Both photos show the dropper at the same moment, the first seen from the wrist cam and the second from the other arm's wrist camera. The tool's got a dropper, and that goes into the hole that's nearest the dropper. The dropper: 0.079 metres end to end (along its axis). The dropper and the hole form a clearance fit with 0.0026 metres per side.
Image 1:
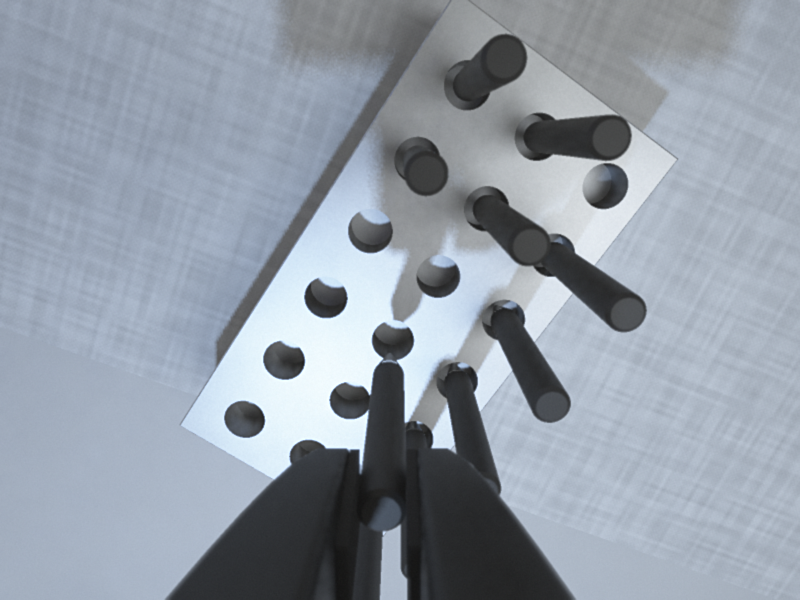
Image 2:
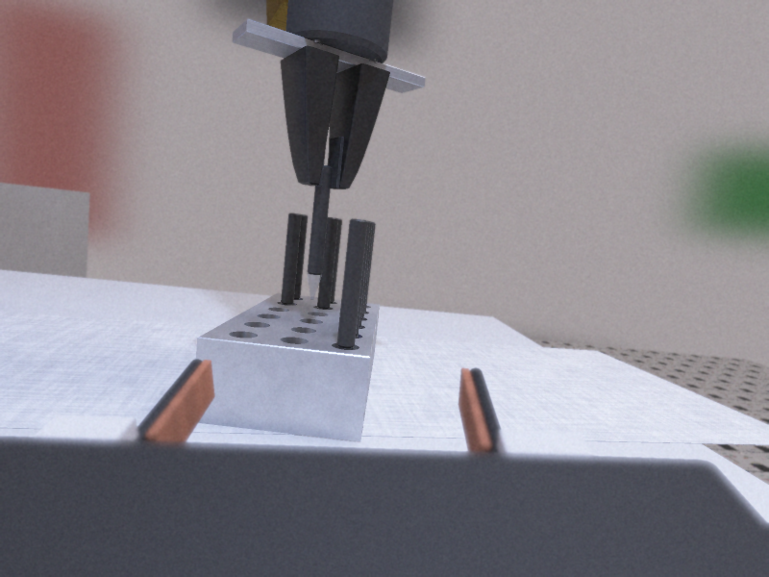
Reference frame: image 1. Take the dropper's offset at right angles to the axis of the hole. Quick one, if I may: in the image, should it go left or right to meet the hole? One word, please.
right
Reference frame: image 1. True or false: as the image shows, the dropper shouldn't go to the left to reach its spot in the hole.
True
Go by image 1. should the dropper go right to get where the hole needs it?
yes
